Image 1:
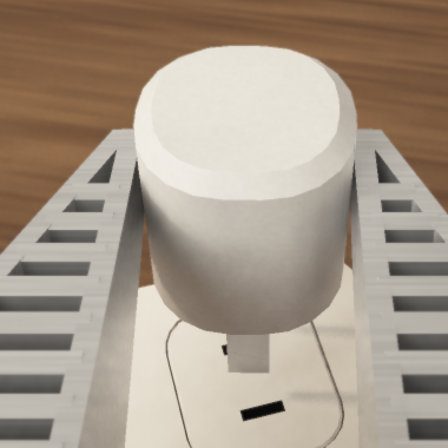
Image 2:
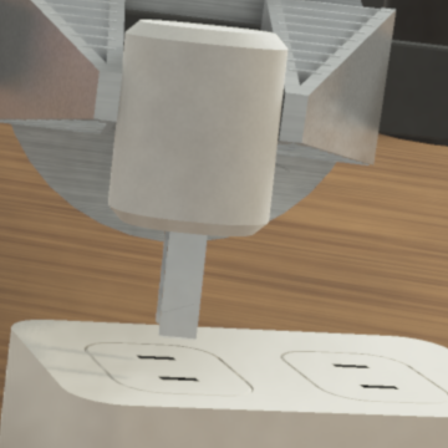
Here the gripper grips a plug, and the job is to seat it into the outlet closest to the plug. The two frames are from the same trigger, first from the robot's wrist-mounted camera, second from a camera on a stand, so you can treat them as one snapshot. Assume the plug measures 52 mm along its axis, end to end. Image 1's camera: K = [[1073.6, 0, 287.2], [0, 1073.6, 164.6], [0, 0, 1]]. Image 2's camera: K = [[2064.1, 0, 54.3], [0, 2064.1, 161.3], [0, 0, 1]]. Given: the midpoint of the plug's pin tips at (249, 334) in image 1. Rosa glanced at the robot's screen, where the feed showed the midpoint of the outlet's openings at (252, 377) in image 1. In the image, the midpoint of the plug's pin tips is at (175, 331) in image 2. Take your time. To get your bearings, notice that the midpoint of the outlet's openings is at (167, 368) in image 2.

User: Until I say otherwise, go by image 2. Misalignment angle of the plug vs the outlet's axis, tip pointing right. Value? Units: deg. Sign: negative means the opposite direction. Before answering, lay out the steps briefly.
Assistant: Tip at (175, 331)
50 mm back along its center line: (206, 40)
If it were straight, that would be at (212, 42)
The difference has a component of 6.4 px left
At about 5.98 px/mm, that's 6.4 / 5.98 = 1.1 mm
Its back end leans asin(1.1 / 50) = 1° that way, so its tip points right
So: 1
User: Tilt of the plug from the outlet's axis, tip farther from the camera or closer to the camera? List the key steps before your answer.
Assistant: Tip at (175, 331)
50 mm back along its center line: (206, 40)
If it were straight, that would be at (212, 42)
The difference has a component of 1.8 px farther from the camera
At about 0.6 px/mm, that's 1.8 / 0.6 = 3.0 mm
Its back end leans asin(3.0 / 50) = 3° that way, so its tip points closer to the camera
So: Closer
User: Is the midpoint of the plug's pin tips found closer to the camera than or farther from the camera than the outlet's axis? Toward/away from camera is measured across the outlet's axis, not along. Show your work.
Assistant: Image 2: tip at (175, 331), outlet at (167, 368)
Image 1: tip at (249, 334), outlet at (252, 377)
Let g be the gap along the axis, d the offset away from image 2's camera, and s the offset to the right in image 2
s ≈ 0.5 mm
In image 2 it looks 6.4 mm out along the axis: 0.97 g + 0.26 d = 6.4
In image 1 it looks 6.7 mm out along the axis: 0.55 g - 0.83 d + 0.11 s = 6.7
Solving: g = 7.4 mm, d = -3.1 mm
So: Closer
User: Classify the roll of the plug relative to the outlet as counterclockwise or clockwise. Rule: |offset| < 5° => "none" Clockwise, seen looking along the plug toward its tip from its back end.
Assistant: Clockwise
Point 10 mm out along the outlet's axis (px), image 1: (251, 341)
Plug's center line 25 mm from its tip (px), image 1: (248, 239)
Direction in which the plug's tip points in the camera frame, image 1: [-0.02, 0.65, 0.76]
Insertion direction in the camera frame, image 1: [0.00, 0.70, 0.72]
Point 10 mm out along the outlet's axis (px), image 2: (174, 312)
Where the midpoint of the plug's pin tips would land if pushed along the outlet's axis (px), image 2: (169, 373)
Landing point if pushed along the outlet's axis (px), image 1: (250, 360)
